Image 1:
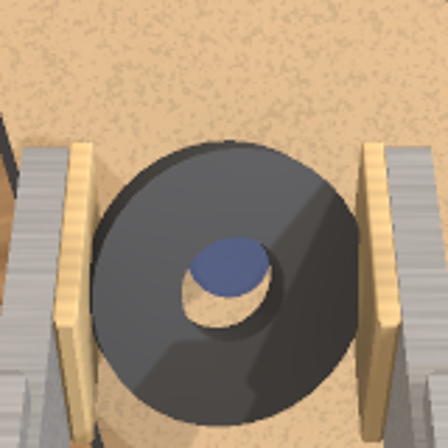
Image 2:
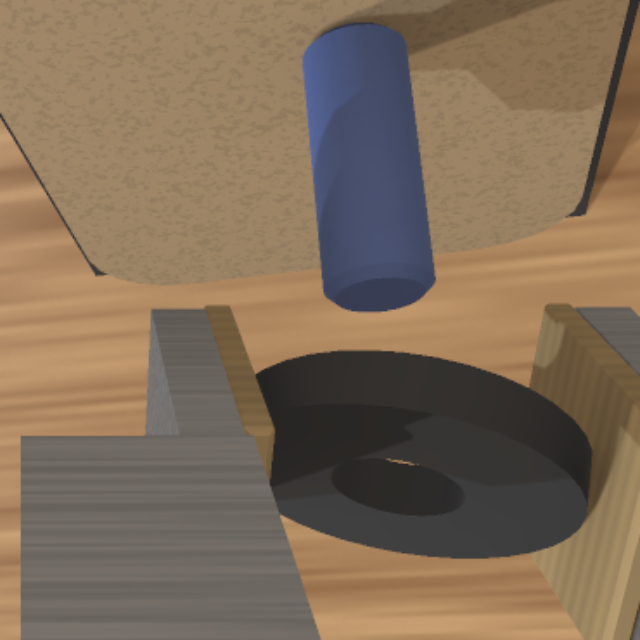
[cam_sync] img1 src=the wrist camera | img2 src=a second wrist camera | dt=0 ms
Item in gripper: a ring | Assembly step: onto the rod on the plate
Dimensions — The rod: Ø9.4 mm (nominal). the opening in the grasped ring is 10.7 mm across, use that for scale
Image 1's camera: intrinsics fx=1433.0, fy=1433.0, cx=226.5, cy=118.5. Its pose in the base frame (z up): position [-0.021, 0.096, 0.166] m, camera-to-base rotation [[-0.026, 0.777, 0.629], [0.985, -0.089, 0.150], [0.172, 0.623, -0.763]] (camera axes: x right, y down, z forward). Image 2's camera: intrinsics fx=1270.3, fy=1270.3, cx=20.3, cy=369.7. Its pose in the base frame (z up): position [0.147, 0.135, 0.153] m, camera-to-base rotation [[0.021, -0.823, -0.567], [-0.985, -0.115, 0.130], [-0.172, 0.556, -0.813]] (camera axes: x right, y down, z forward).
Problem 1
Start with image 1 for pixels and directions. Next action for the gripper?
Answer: Swing the ring's tail end 16° left and 6° toward the top of the picture, pivoting on its leading end. Shift the ring 0.08 cm right. Then slide it straight on.
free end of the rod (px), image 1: x=228, y=257
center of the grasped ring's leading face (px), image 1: x=220, y=277
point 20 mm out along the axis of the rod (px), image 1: x=228, y=289
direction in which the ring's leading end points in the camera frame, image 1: [-0.28, -0.16, 0.95]
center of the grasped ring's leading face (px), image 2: x=405, y=436
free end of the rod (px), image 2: x=379, y=295
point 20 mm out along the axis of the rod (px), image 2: x=404, y=522
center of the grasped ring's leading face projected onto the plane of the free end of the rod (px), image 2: x=389, y=295
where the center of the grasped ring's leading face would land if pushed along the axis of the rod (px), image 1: x=221, y=257

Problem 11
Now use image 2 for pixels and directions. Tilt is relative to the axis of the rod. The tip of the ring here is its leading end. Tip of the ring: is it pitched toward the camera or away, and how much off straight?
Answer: Away, 11°

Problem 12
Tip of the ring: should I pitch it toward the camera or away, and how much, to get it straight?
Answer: Toward, 11°

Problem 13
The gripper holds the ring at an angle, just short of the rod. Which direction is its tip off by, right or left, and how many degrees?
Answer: Right, 14 degrees
